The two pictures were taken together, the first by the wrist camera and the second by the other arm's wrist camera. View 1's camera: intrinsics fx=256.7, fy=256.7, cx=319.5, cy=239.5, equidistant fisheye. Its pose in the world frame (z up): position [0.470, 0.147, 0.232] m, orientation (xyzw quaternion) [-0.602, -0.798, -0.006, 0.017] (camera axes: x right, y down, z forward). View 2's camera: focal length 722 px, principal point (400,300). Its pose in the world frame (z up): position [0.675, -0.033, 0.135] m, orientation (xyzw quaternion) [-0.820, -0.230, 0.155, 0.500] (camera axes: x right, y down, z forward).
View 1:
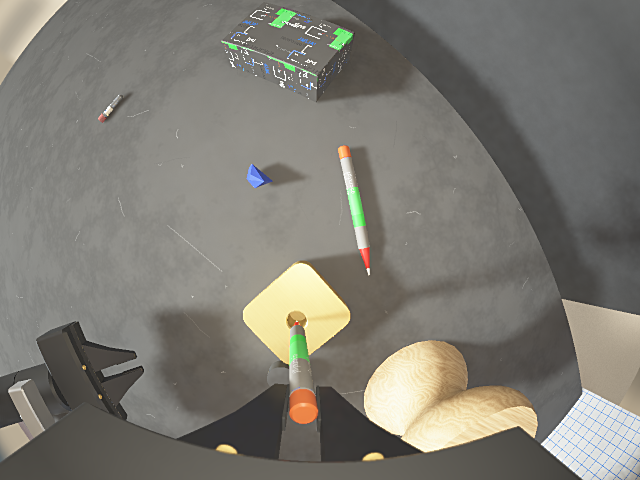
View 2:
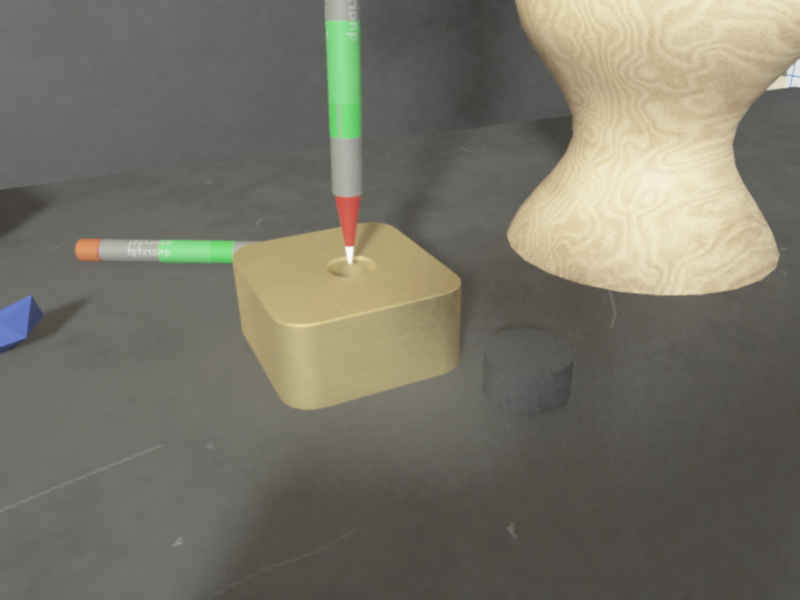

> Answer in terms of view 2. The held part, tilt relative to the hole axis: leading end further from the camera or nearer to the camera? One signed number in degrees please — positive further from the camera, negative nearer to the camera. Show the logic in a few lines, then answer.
If it were straight, the held part would be seen about 66° from end-on
It's seen about 70° from end-on
Its tail end leans 70 - 66 = 4° further from the camera, so its leading end points nearer to the camera
Final answer: -4
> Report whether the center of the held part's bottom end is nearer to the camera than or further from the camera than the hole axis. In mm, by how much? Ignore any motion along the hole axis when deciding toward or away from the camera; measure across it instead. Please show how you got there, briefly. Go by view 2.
View 2: leading end at (350,262), hole at (350,266)
View 1: leading end at (296,321), hole at (296,321)
Let g be the gap along the axis, d the offset away from view 2's camera, and s the offset to the right in view 2
s ≈ -0.2 mm
In view 2 it looks 1.2 mm out along the axis: 0.91 g + 0.41 d = 1.2
In view 1 it looks -0.1 mm across the axis (right is positive): 0.85 d + 0.52 s = -0.1
Solving: g = 1.3 mm, d = 0.0 mm
Final answer: 0.0 mm
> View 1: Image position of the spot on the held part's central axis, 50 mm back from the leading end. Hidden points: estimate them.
(298,345)
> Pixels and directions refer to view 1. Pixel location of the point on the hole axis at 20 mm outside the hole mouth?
(295,329)
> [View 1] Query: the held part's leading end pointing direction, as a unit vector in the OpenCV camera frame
[-0.11, 0.01, 0.99]
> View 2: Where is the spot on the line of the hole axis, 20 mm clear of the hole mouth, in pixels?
(347,212)
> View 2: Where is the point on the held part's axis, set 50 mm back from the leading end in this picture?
(345,118)
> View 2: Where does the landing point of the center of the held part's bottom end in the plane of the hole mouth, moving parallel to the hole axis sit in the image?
(350,266)
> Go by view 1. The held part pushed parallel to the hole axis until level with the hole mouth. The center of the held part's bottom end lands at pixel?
(296,320)
